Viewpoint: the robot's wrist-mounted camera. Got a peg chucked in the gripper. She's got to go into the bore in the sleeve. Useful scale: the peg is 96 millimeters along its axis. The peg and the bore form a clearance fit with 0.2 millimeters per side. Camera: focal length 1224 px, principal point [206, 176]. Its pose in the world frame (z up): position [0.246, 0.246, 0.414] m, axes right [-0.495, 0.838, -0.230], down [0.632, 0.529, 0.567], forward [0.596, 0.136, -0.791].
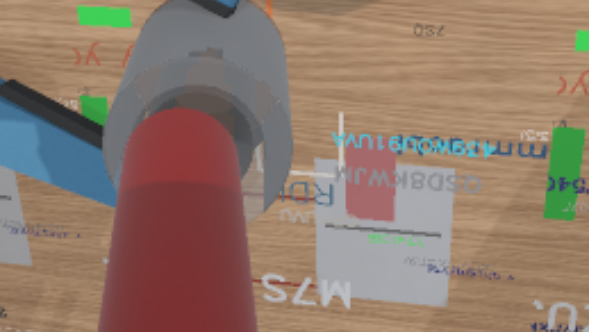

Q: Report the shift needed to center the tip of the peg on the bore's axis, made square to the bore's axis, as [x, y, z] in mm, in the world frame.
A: [-0.2, 2.0, -0.1]

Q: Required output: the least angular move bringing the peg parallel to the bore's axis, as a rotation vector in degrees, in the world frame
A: [3, 2, 1]

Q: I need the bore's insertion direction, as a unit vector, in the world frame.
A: [0.32, -0.02, -0.95]

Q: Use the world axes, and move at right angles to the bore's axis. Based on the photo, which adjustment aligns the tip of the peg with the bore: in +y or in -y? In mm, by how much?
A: +y, 2.0 mm

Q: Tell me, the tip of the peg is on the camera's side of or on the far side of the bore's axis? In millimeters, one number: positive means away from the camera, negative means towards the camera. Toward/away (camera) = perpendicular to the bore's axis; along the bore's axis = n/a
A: -0.6

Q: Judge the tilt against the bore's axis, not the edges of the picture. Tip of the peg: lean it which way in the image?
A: Right

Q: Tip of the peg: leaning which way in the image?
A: Left

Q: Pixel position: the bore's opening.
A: [197, 150]

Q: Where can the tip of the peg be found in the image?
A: [180, 157]

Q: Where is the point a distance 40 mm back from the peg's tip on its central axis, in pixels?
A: [178, 302]

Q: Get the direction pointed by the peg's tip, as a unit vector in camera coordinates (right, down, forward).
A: [-0.01, -0.35, 0.94]

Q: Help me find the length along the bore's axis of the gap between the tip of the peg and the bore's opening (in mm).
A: 5.7 mm

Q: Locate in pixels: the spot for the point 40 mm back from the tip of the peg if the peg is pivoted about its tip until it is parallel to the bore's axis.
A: [154, 301]

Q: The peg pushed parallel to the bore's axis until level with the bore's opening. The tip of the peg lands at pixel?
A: [183, 143]
